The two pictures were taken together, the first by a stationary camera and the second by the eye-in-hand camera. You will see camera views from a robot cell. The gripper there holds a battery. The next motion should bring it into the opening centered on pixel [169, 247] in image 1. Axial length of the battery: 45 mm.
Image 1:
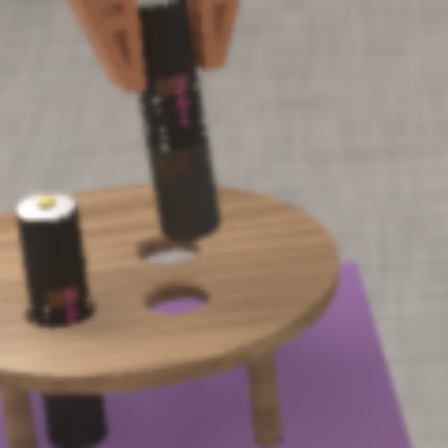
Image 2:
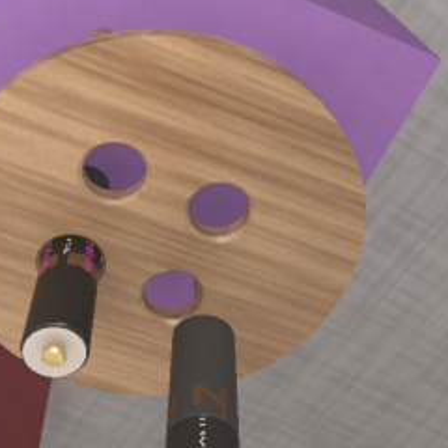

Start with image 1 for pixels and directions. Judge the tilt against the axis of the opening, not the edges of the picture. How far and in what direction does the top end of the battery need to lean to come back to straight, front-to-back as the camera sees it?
5° away from the camera
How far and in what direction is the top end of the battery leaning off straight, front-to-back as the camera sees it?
5° toward the camera
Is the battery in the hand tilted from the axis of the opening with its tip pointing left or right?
Right
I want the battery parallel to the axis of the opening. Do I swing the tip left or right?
Left
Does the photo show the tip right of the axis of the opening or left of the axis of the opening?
Right
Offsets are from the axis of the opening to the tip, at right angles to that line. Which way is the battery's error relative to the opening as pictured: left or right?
Right
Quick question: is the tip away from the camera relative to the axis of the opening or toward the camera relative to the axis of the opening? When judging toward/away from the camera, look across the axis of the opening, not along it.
Toward
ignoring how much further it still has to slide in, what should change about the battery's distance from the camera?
make it farther
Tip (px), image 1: (191, 227)
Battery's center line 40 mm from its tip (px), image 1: (156, 14)
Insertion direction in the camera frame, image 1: [0.08, 0.88, 0.48]
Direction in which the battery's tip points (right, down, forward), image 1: [0.11, 0.83, 0.55]
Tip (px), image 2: (203, 336)
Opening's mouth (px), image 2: (219, 212)
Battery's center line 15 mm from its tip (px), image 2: (202, 422)
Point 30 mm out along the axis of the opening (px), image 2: (240, 351)
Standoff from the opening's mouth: 1.08 cm
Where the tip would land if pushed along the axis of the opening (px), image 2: (199, 289)
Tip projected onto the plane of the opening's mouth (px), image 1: (197, 285)
